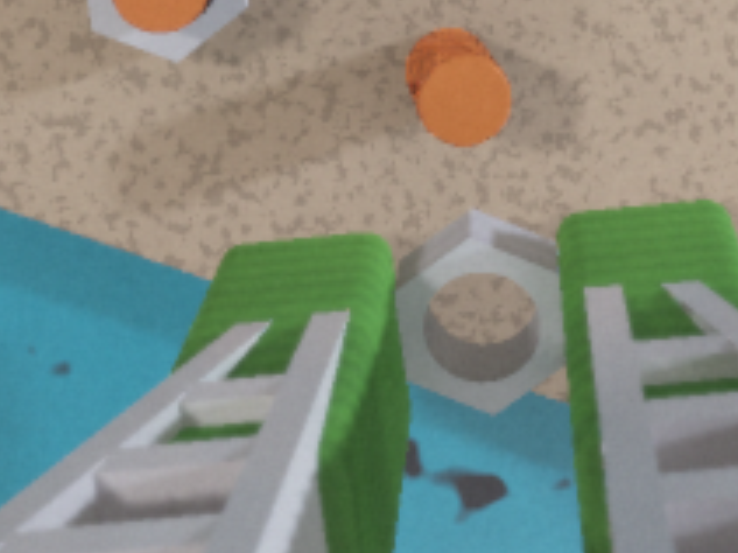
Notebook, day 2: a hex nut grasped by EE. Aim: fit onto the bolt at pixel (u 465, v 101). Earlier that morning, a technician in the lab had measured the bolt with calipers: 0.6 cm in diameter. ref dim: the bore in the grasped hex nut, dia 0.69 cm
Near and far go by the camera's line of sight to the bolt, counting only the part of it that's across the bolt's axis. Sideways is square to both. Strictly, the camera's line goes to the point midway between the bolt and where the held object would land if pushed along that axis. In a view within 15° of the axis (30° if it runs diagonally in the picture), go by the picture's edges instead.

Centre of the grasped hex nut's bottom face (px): (483, 291)
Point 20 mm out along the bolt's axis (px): (515, 194)
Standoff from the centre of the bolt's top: 1.7 mm
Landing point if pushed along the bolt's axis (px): (479, 282)
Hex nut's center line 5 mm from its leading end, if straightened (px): (494, 321)
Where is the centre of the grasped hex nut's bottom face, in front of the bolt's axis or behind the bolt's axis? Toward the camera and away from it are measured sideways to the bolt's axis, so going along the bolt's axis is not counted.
Behind
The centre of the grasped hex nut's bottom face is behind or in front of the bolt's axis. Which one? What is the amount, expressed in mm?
10.9 mm behind
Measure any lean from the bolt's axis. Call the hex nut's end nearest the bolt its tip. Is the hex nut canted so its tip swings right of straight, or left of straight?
Right
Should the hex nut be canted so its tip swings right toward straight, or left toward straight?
Left
